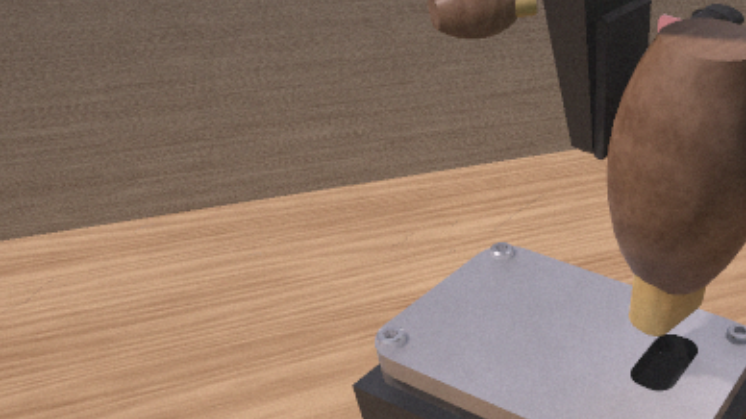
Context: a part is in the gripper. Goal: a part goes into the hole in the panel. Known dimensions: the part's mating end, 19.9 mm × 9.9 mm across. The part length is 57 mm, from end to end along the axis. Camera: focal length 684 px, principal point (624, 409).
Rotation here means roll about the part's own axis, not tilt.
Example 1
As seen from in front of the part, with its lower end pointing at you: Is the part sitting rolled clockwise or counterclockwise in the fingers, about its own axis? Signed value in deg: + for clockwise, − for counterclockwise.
-11.1
